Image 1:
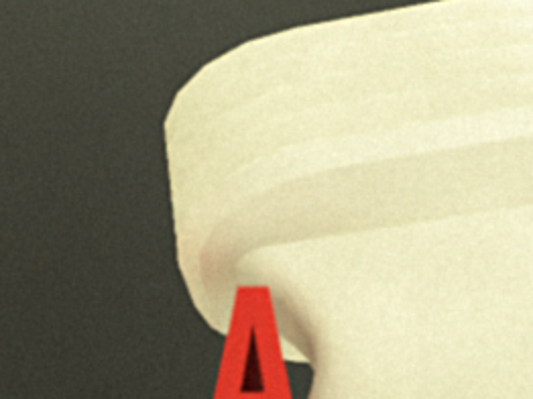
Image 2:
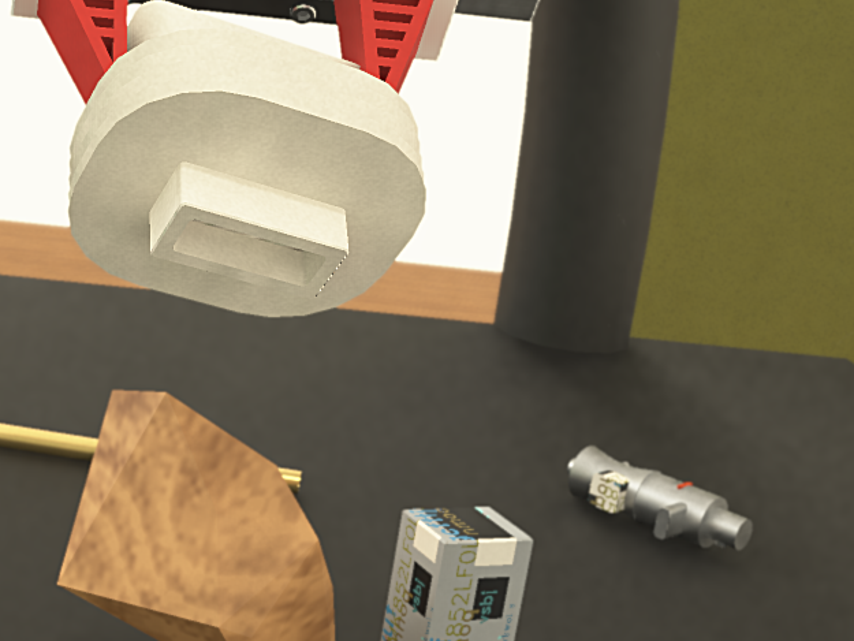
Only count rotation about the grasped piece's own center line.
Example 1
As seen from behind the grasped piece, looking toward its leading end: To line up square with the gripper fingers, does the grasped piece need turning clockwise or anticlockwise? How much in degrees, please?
Clockwise, 15 degrees
